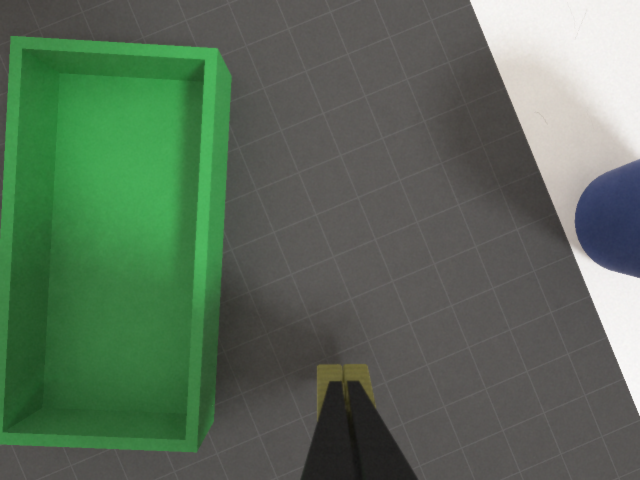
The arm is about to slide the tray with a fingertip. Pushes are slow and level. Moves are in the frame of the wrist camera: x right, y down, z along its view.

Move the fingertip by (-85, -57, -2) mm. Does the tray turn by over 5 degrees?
No.

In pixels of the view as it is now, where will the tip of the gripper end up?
(105, 225)

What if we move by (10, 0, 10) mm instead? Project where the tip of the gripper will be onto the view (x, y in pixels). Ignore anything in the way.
(366, 373)

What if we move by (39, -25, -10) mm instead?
(461, 319)

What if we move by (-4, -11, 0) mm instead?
(330, 353)
